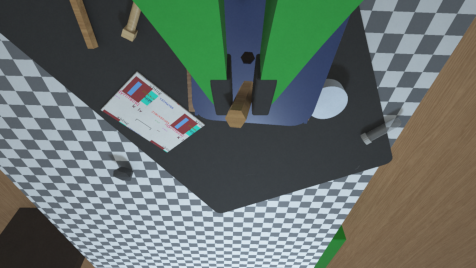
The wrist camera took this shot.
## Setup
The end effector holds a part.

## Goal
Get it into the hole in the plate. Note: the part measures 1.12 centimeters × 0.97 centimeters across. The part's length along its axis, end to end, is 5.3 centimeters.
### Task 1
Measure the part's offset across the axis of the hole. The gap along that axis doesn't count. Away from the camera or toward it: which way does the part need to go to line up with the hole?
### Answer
toward
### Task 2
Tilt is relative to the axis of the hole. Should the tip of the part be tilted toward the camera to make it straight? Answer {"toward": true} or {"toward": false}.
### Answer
{"toward": true}
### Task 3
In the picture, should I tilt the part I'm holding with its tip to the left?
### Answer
Yes
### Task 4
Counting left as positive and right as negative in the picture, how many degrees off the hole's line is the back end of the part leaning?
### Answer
8°
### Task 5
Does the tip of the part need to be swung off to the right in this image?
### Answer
No.
